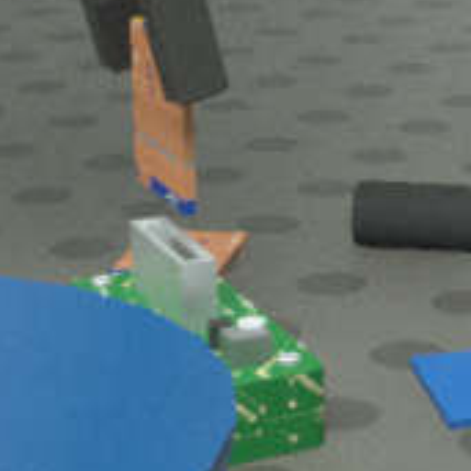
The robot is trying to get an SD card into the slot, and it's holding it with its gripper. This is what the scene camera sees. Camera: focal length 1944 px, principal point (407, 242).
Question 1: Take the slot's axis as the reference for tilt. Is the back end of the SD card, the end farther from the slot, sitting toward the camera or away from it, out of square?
Toward the camera
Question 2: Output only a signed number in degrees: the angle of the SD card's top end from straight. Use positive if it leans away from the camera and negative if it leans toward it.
-3
